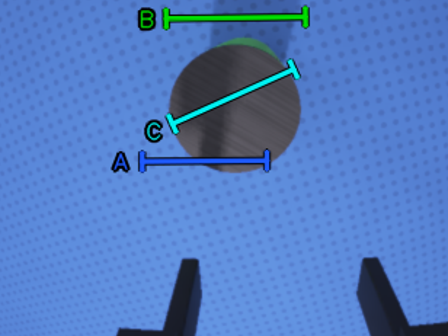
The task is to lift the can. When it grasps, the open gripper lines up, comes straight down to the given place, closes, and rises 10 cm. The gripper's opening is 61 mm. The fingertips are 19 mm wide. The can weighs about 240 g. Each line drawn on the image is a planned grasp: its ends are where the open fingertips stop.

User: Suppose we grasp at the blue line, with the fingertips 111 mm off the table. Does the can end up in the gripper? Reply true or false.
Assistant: false
